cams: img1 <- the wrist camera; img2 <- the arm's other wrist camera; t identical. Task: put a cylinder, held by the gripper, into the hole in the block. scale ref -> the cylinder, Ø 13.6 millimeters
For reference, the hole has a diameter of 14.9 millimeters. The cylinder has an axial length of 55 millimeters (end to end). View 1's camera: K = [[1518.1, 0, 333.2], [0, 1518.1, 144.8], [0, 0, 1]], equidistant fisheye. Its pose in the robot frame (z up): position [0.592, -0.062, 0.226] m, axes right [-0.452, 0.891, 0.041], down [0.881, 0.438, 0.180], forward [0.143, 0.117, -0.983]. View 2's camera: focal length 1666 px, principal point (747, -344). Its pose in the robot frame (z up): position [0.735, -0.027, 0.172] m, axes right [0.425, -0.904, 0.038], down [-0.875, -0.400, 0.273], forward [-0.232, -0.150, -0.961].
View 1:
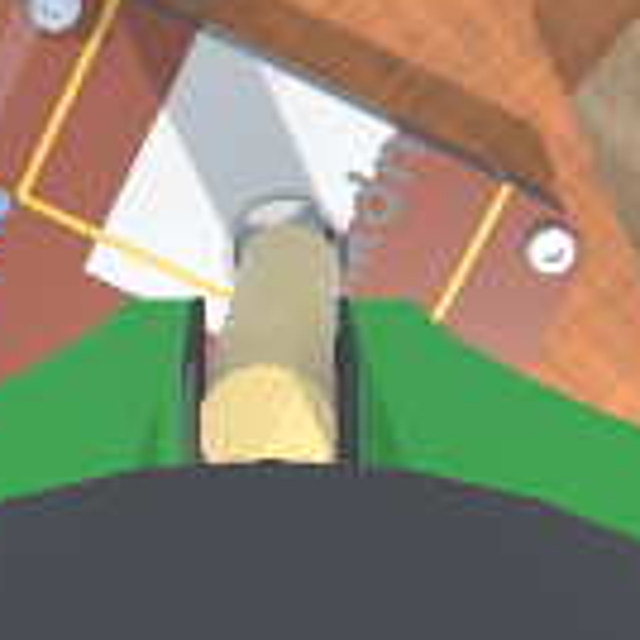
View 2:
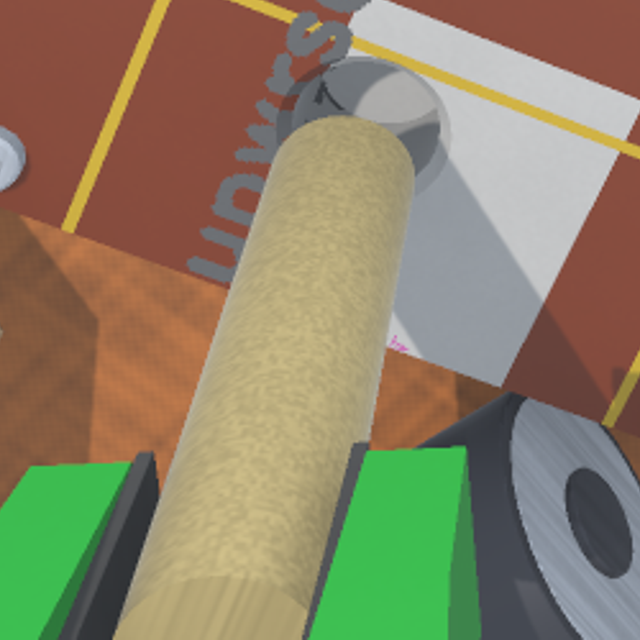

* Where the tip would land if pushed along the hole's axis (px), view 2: (359, 130)
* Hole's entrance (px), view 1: (286, 254)
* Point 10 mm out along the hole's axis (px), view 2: (344, 191)

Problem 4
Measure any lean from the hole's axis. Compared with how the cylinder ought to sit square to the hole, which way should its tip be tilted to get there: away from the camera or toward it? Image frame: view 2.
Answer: Toward it
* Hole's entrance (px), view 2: (363, 134)
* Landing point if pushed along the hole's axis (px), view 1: (289, 256)
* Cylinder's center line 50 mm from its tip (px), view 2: (235, 597)
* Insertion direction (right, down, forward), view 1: [-0.04, -0.18, 0.98]
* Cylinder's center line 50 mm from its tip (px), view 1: (269, 409)
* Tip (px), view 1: (289, 272)

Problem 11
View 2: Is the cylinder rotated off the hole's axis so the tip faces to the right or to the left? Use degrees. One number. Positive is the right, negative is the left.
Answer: -2.5
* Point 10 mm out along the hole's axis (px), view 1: (286, 272)
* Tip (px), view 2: (342, 179)
